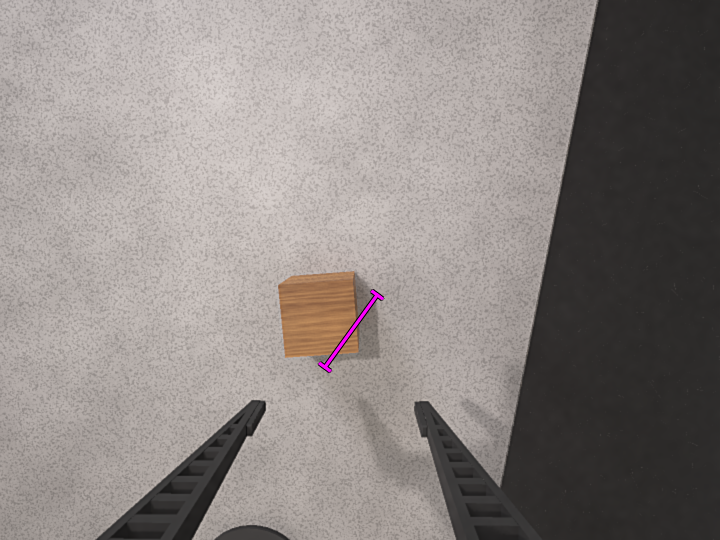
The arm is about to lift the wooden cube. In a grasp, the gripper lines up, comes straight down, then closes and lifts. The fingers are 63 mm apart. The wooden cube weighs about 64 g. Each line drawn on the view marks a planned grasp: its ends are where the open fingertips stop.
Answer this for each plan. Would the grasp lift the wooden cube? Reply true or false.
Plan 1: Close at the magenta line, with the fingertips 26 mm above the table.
false
